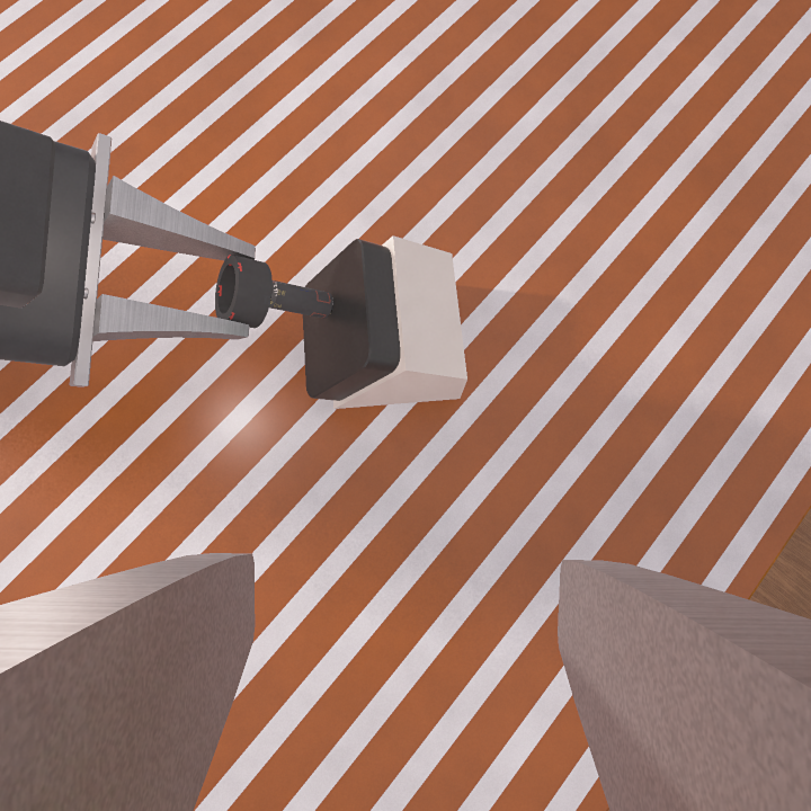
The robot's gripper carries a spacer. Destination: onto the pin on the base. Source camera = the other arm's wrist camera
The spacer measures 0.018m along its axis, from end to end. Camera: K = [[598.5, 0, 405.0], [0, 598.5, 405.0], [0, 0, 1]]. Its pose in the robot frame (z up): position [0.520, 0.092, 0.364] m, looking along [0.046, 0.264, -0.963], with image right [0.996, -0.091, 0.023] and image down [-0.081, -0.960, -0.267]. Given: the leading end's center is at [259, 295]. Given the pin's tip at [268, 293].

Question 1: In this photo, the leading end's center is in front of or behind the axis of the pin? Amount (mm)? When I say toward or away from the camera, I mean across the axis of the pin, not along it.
1 mm in front
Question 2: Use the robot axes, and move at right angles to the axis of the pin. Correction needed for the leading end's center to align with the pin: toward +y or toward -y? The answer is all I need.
+y
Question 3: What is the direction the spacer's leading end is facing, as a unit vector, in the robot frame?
[0.83, 0.00, -0.56]
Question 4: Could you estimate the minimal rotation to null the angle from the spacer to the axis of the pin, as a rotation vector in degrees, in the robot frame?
[0, 0, 0]
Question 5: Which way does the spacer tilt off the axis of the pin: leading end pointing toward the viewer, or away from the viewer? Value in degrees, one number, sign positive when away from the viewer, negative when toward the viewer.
0
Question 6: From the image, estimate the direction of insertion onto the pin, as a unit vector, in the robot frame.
[0.82, 0.00, -0.57]
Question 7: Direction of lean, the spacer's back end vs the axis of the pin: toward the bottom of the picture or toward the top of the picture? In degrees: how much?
0 deg
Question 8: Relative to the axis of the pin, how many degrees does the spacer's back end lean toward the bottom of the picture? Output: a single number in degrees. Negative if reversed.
0
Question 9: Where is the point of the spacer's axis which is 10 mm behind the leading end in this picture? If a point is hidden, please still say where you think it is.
[241, 291]
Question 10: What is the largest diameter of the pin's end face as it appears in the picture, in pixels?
21
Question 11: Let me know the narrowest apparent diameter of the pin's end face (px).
8
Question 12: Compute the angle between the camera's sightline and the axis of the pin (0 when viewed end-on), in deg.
69
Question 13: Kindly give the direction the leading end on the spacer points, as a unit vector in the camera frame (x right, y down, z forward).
[0.81, 0.08, 0.58]
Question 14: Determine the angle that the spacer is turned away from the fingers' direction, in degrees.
0
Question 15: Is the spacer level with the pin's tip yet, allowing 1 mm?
No
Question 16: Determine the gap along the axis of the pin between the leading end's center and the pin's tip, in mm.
5
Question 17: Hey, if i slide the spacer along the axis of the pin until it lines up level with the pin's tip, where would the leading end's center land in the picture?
[268, 297]
